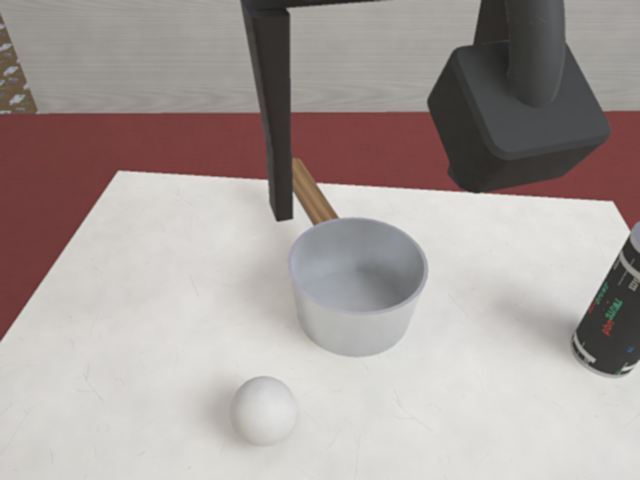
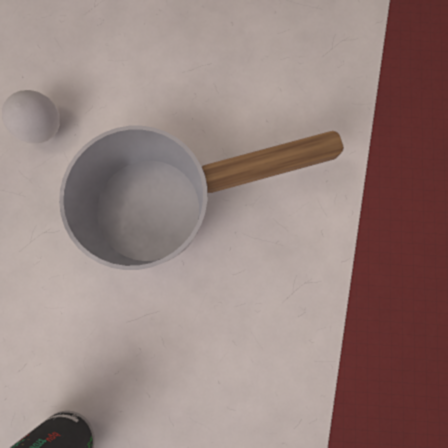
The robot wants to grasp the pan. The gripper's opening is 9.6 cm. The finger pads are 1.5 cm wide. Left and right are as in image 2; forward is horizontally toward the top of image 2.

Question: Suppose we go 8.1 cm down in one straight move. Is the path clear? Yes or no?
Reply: Yes
